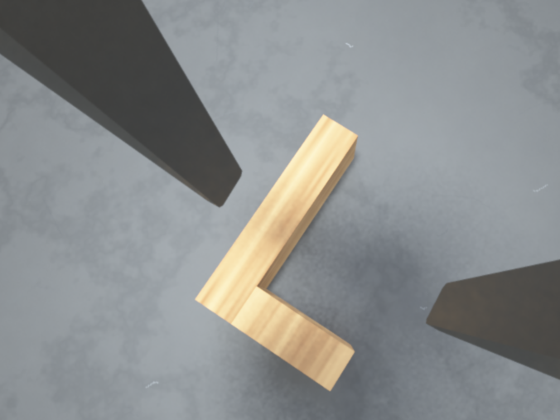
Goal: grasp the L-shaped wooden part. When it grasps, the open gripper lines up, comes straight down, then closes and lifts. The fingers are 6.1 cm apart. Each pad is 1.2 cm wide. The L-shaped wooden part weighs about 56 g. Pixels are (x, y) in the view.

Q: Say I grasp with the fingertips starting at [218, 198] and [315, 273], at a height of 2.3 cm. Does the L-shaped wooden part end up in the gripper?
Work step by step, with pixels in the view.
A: Way in: clear.
The fingers overlap it by 0.6 cm from their tips.
Width at the pads: 2.0 cm
Once gripped, the pads press on it head-on.
Weight: about 56 g
Center of mass: [286, 258], 1.3 cm horizontally from the middle of where it's gripped
The pads can hold that.
Answer: Yes
